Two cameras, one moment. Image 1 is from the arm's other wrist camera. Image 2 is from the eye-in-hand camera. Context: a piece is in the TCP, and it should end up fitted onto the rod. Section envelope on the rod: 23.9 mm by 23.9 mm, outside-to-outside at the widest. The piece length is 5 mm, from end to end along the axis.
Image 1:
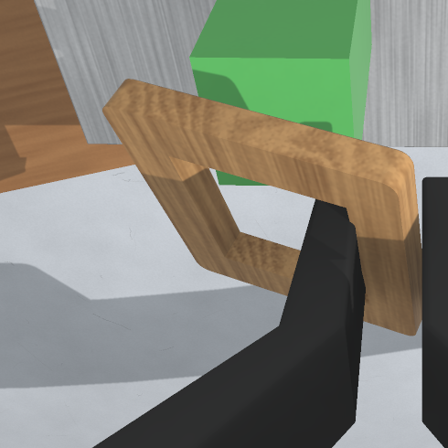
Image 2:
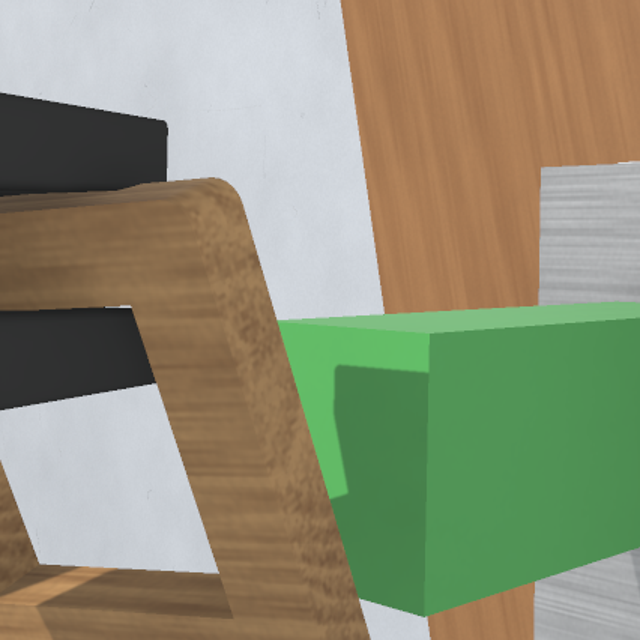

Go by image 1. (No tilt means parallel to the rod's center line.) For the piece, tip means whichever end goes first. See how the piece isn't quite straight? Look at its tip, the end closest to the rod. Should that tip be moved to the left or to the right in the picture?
Left
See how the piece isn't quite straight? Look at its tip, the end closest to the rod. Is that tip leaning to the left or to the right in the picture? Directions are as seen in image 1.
Right
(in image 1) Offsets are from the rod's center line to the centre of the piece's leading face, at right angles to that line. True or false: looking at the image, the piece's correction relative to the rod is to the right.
False
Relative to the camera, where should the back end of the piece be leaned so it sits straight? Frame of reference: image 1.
Toward the camera
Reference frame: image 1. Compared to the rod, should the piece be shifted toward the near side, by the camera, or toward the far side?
Toward the far side, 2 mm.
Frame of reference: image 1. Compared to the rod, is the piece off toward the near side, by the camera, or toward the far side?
Toward the near side, 2 mm.
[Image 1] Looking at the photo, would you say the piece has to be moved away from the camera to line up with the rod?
Yes
